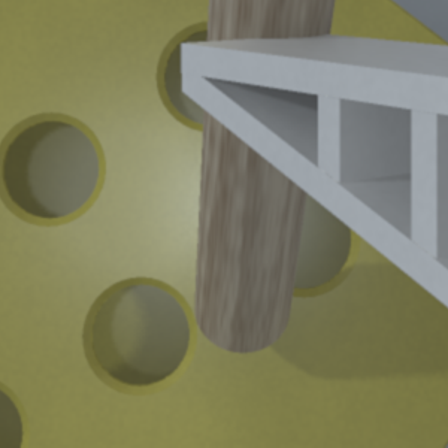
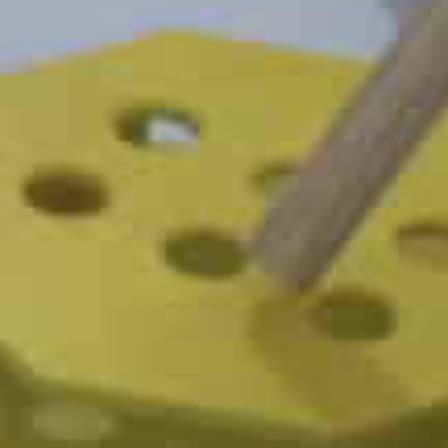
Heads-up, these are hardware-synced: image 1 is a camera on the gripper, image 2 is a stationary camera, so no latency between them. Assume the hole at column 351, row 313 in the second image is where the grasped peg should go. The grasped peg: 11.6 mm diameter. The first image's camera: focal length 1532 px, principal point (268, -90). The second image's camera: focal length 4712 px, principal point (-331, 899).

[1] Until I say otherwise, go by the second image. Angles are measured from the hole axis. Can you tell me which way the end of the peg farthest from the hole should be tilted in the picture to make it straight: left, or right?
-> Left
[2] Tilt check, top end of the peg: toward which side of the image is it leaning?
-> Right
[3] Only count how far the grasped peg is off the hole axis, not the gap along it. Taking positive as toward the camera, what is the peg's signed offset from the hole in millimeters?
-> -2.0 mm
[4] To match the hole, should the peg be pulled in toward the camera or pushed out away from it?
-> Pulled in
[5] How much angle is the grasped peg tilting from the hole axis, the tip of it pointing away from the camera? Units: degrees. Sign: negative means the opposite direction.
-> -16.5
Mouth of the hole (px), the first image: (304, 239)
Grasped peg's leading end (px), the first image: (242, 308)
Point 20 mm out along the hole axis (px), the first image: (311, 243)
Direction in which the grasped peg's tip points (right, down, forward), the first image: [-0.06, 0.67, 0.74]
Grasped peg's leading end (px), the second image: (276, 267)
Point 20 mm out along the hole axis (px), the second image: (371, 187)
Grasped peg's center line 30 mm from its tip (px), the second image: (408, 90)
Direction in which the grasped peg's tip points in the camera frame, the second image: [-0.53, 0.74, 0.42]
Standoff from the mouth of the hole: 4.3 mm
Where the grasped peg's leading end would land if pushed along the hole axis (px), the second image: (272, 294)
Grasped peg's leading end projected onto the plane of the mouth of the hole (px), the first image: (242, 305)
